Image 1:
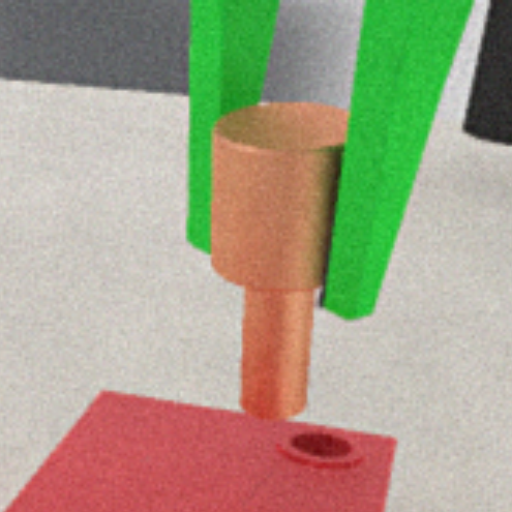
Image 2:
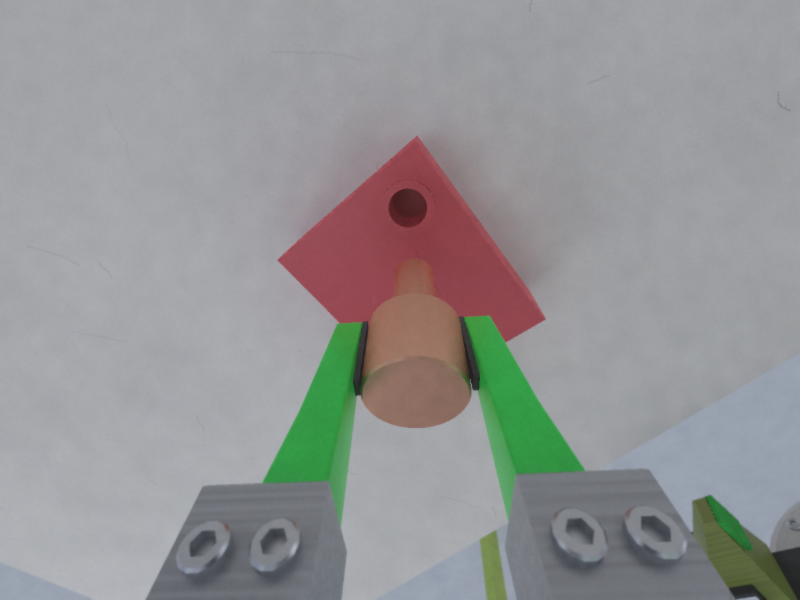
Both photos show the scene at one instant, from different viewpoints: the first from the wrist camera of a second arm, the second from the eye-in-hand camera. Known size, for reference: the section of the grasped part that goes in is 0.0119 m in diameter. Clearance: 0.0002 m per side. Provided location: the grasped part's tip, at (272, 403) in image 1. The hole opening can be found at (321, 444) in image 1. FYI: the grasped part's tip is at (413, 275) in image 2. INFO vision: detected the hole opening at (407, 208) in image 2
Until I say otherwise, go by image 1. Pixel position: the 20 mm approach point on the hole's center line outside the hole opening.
(340, 341)

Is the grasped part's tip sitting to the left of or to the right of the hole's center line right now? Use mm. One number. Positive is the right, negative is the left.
-10

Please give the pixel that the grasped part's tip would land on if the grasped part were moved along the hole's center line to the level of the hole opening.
(263, 466)

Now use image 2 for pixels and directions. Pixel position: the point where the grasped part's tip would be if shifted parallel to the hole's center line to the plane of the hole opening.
(415, 261)

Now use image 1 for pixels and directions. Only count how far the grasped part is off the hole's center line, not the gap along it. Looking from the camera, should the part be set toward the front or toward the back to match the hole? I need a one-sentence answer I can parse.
It should be set toward the back.

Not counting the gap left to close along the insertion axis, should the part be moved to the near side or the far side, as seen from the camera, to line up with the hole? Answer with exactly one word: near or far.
far

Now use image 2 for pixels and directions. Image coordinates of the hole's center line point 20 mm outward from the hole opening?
(403, 225)

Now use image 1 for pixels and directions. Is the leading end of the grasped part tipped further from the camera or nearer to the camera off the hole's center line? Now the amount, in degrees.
Further, 9°

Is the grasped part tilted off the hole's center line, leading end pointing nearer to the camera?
No

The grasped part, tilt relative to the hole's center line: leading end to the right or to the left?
Right

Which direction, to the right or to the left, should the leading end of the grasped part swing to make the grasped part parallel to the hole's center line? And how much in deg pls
Left, 5°

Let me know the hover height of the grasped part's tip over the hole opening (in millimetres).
12 mm

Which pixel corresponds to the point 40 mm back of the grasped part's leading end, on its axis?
(286, 169)

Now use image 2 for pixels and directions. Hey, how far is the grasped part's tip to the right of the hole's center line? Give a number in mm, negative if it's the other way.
5

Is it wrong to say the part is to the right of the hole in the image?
No
